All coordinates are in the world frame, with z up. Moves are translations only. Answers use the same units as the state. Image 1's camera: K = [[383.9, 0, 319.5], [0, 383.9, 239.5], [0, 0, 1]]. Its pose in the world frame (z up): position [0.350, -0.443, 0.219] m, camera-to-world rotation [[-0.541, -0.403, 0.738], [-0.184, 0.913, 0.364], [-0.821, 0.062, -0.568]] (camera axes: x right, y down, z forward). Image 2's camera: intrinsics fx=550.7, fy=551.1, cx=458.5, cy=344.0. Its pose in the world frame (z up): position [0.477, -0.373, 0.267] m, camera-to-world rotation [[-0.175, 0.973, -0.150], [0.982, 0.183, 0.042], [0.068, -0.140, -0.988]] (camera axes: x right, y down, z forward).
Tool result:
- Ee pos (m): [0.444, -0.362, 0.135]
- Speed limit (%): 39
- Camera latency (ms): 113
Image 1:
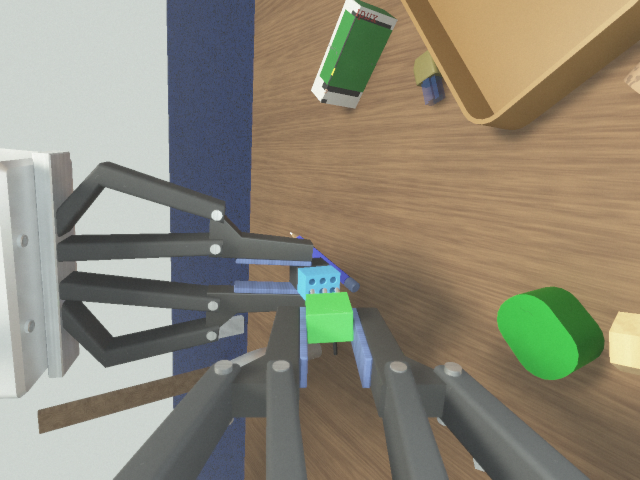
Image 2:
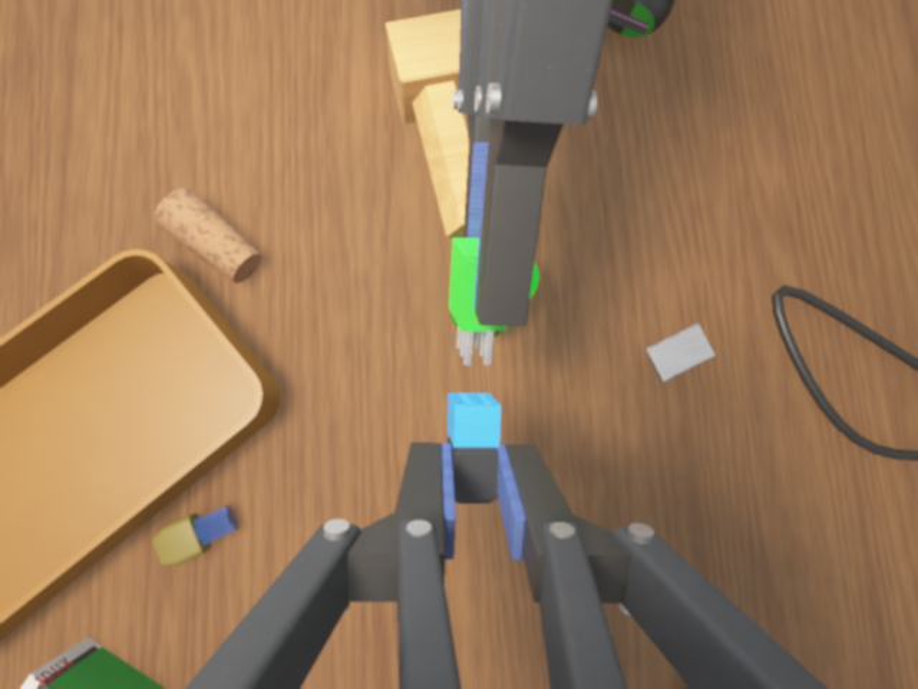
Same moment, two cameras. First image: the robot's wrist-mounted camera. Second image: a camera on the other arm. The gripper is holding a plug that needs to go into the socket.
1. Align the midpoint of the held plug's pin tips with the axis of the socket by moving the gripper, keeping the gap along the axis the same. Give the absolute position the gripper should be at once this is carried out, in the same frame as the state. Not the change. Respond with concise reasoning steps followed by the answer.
Now at [0.444, -0.362, 0.135]
Move by [-0.001, 0.000, -0.004]
x: 0.444 - 0.001 = 0.443
y: -0.362 + 0.000 = -0.362
z: 0.135 - 0.004 = 0.131
=> [0.443, -0.362, 0.131]
